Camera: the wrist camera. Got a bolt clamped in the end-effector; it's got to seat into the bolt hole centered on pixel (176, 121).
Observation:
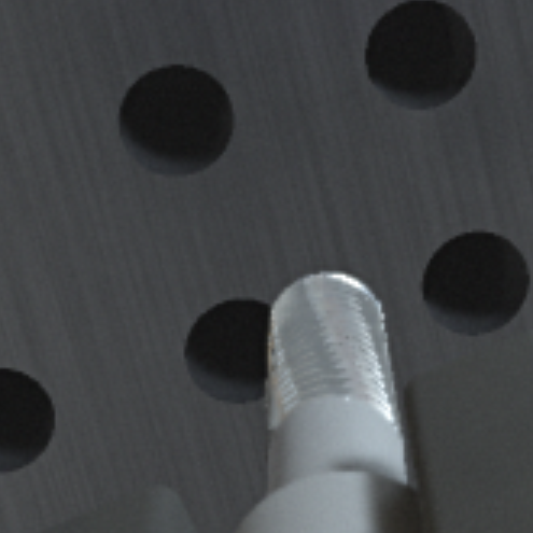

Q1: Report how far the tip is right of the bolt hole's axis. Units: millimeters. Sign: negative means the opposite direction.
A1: 7
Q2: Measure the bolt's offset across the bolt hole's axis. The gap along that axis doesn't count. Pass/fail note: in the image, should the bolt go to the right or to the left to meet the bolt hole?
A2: To the left
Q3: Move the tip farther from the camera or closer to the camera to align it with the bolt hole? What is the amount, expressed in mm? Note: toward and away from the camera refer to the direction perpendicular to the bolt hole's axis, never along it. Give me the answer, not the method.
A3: 11 mm closer
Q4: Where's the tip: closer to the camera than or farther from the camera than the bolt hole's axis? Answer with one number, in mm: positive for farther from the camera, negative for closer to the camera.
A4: 11
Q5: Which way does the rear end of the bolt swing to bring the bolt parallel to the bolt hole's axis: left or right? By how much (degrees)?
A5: 6 degrees right
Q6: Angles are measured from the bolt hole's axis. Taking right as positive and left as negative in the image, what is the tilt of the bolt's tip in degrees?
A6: 6°
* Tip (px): (325, 325)
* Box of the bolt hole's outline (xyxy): [118, 65, 233, 176]
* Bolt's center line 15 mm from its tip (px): (332, 422)
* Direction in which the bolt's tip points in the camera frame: [-0.08, -0.25, 0.97]
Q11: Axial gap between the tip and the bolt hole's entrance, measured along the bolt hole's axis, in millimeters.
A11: Can't tell exactly when looking along the axis: about 11 to 26 mm. A side view would help.
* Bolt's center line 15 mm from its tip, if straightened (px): (356, 413)
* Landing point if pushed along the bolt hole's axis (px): (290, 223)
